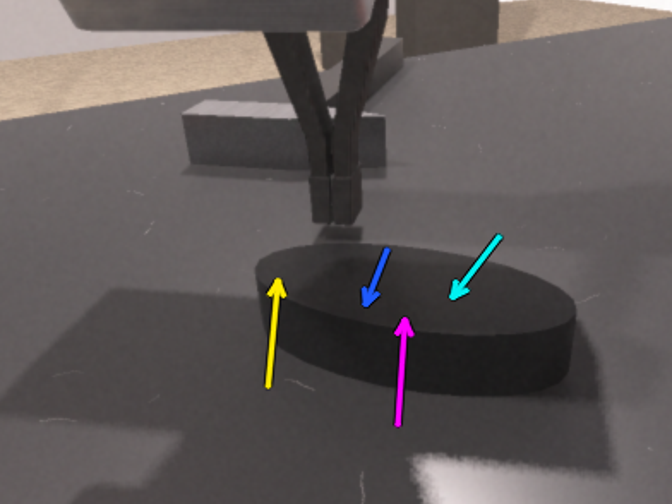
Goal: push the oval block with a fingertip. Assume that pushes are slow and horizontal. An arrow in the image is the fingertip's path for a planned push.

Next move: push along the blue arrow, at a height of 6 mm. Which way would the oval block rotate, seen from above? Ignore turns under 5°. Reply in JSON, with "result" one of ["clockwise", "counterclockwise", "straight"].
{"result": "counterclockwise"}
